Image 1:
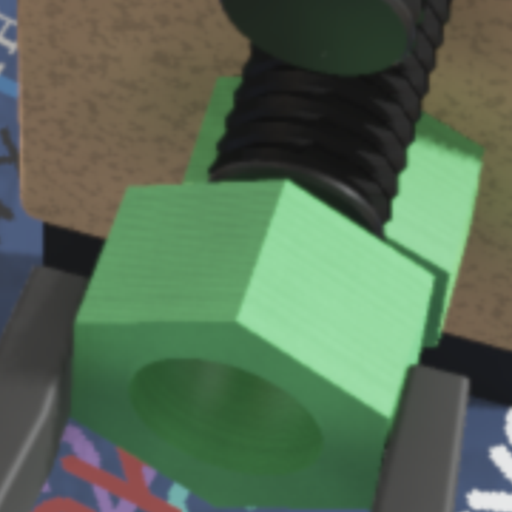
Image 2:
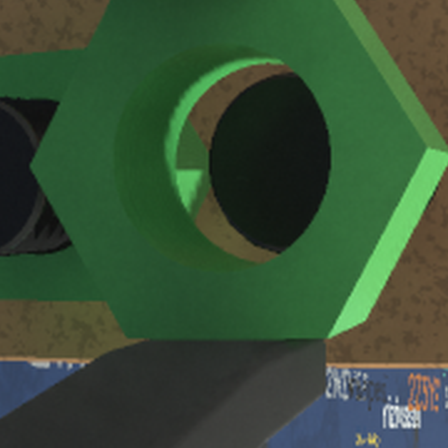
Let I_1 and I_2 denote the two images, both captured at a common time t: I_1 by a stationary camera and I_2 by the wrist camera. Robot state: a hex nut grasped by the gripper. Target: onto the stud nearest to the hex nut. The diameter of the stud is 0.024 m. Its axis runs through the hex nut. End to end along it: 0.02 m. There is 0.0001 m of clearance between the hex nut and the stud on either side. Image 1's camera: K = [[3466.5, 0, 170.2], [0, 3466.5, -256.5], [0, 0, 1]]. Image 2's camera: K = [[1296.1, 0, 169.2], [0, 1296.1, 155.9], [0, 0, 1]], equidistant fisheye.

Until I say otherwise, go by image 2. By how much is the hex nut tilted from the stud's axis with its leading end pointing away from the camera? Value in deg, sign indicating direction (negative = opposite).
4
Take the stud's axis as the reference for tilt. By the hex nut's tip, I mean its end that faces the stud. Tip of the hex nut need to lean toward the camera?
Yes
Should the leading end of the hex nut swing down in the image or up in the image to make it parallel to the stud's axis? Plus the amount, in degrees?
1 degree up
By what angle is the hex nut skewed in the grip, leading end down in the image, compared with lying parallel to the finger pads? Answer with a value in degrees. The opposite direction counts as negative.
2
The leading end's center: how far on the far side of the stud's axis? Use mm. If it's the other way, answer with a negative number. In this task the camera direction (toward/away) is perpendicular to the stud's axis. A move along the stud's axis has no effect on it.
-0.1
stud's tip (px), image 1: (291, 221)
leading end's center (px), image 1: (273, 278)
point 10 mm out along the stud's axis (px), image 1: (270, 290)
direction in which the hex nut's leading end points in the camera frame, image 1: [0.30, -0.72, 0.63]
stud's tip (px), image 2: (290, 162)
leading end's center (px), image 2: (270, 162)
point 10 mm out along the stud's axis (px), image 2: (264, 162)
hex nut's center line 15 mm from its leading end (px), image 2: (233, 159)
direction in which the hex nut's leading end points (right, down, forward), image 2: [0.34, 0.03, 0.94]
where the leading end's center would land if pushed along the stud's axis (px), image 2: (291, 162)
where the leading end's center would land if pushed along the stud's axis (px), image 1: (291, 221)
